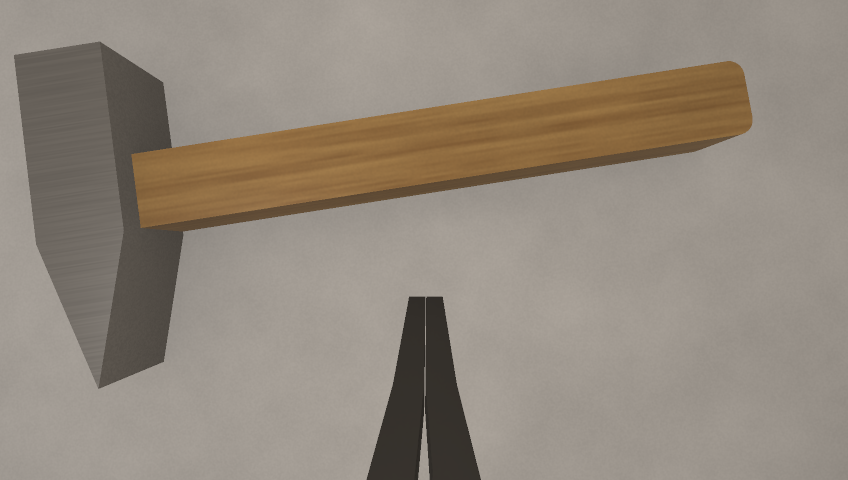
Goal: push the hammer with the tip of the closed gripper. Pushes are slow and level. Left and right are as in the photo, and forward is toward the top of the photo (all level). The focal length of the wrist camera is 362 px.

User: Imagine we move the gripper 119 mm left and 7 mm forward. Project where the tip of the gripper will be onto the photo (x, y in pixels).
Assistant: [20, 284]

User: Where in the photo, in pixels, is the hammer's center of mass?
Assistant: [149, 185]

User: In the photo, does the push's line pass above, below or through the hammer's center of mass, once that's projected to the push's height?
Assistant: Below it

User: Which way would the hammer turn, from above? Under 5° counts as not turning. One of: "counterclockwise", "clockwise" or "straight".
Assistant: clockwise
